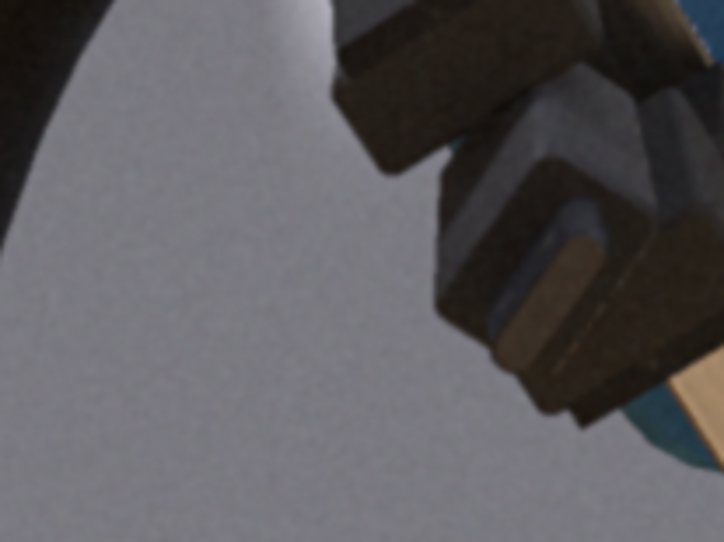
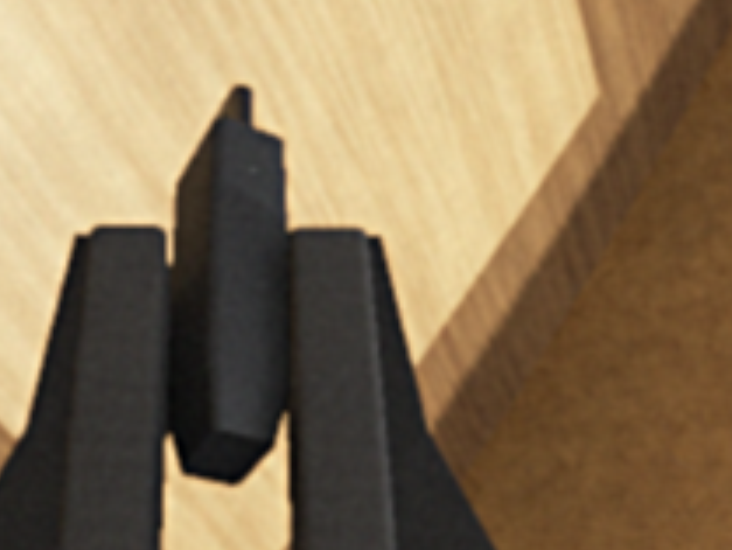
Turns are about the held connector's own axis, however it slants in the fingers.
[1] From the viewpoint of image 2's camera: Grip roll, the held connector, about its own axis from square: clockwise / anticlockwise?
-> clockwise

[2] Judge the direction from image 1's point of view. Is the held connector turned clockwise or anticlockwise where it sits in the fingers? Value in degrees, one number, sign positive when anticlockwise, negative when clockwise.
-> 23

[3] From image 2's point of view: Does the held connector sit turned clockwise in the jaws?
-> yes
